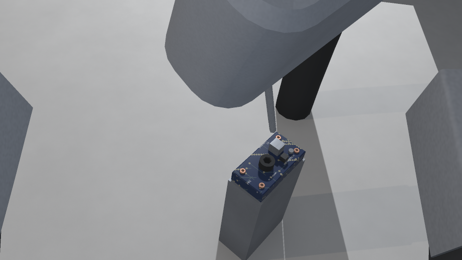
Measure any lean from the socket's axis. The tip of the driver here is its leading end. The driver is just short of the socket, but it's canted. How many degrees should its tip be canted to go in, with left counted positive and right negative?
+12°
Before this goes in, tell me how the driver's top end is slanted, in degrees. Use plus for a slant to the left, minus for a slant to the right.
+12°
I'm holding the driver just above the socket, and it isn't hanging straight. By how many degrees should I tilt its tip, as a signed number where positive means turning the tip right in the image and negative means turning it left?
-12°
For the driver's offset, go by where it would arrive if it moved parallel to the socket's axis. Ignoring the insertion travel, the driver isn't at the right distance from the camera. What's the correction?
Move it farther from the camera.
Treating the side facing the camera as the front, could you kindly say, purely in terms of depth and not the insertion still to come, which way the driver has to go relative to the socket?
Toward the back
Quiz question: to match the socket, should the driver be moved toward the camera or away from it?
Away from it
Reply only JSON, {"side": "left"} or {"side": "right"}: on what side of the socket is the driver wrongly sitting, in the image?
{"side": "left"}
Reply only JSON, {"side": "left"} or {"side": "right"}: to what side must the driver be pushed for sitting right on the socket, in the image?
{"side": "right"}
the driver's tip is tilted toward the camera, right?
no
